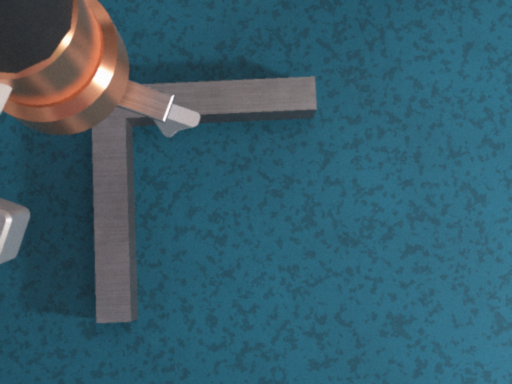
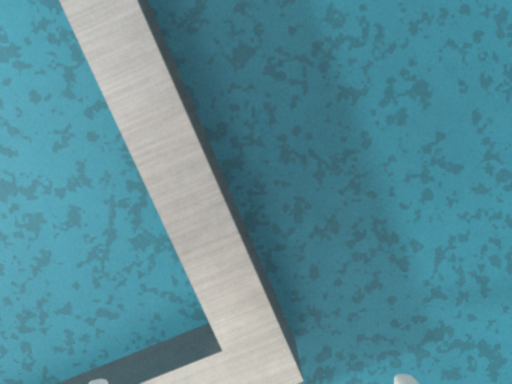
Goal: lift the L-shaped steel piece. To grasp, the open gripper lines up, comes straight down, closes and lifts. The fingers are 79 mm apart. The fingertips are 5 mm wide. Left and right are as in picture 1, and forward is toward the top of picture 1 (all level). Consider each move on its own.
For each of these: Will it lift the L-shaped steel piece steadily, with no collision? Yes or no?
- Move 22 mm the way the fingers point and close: No
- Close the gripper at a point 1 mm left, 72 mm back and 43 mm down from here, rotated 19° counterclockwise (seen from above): No
